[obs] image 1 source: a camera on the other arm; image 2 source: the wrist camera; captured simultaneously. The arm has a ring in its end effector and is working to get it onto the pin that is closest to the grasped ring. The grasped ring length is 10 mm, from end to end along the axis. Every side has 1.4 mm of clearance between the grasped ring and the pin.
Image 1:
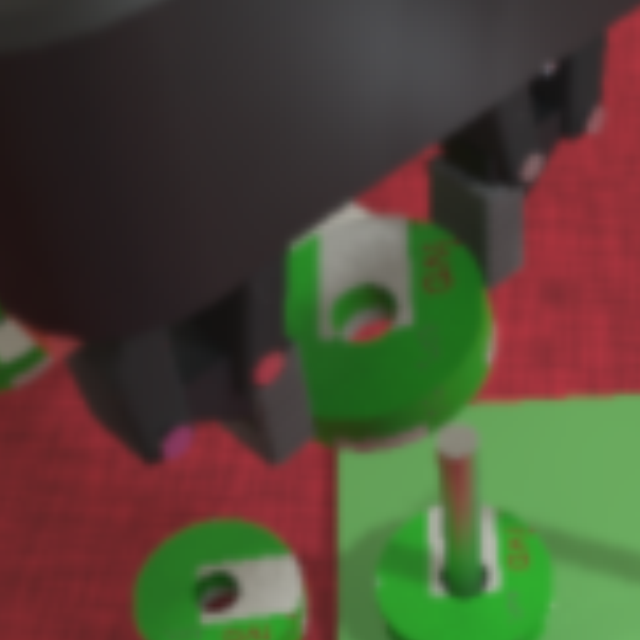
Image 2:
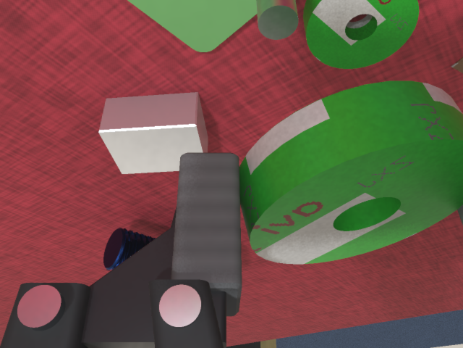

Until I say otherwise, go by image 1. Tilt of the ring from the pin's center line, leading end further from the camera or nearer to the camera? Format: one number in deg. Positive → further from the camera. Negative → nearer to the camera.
+8
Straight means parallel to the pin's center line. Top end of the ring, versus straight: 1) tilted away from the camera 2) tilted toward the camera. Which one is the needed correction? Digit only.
1
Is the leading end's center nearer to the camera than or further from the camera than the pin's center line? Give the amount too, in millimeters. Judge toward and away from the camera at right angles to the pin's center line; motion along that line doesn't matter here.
2 mm nearer
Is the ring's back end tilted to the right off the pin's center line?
no
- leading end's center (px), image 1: (378, 349)
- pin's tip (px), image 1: (457, 440)
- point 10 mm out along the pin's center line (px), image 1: (455, 402)
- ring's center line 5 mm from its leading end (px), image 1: (371, 330)
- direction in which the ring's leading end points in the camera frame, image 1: [0.15, 0.43, 0.89]
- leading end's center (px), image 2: (343, 161)
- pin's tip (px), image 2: (278, 23)
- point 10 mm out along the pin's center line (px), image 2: (282, 60)
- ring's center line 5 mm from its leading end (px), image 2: (354, 187)
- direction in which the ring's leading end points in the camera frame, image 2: [-0.20, -0.82, 0.54]
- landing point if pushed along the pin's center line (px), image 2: (322, 52)
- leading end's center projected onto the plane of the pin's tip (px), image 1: (391, 453)
